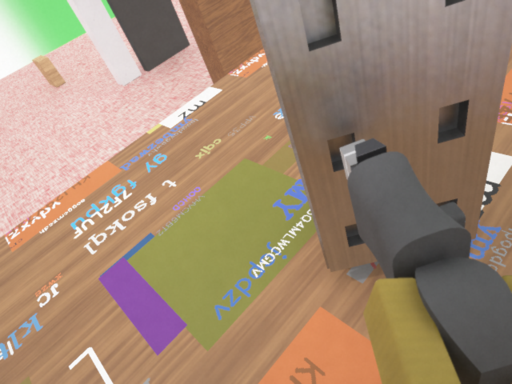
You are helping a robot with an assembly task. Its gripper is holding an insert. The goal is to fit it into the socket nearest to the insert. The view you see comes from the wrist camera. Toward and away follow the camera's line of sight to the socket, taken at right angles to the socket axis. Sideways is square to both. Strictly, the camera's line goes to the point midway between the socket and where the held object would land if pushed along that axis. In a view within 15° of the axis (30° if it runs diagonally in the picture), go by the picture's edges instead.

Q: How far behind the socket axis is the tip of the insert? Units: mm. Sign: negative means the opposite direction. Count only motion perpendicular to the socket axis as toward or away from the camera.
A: -3
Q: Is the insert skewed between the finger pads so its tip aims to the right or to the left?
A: Left
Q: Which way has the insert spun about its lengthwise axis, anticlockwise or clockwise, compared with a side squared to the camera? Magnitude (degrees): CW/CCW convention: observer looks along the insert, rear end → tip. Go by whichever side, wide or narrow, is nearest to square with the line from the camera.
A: Clockwise, 15°
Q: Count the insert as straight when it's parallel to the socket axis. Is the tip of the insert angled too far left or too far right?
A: Too far left
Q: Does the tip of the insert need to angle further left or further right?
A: Further right
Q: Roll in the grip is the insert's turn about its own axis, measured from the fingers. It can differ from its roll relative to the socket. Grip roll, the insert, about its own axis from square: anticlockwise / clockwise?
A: Anticlockwise
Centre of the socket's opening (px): (343, 153)
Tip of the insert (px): (354, 158)
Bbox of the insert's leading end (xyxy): [339, 139, 367, 176]
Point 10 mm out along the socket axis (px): (352, 173)
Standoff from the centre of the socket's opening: 7 mm
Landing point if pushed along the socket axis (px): (347, 144)
